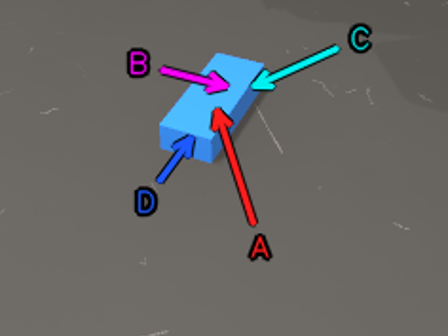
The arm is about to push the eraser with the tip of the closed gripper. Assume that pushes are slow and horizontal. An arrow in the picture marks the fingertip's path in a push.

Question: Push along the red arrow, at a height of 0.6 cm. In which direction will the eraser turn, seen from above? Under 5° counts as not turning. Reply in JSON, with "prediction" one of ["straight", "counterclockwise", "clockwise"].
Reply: {"prediction": "clockwise"}
